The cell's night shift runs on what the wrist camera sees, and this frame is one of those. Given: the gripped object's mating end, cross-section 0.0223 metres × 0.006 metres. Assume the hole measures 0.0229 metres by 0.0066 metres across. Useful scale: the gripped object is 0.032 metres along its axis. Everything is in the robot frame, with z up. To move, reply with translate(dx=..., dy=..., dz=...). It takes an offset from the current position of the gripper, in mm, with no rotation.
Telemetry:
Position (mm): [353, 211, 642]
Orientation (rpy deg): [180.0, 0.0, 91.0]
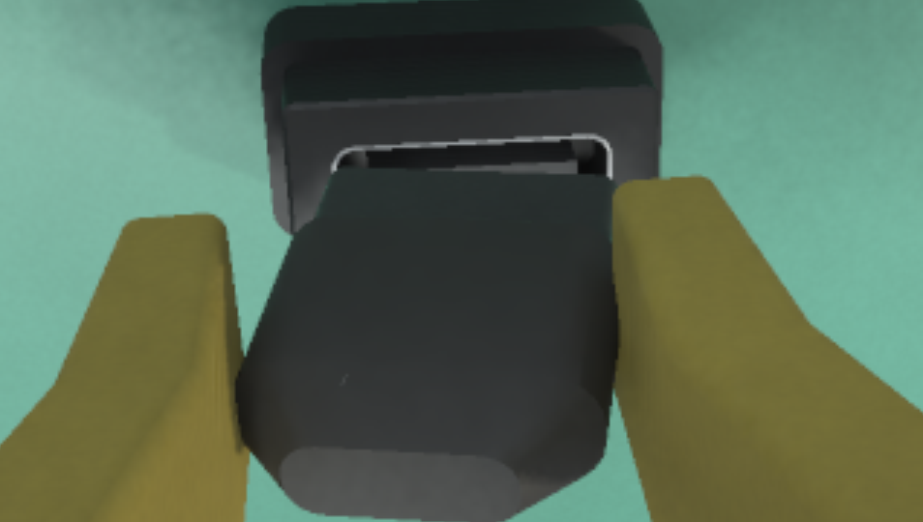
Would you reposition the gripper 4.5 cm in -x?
translate(dx=-45, dy=0, dz=0)
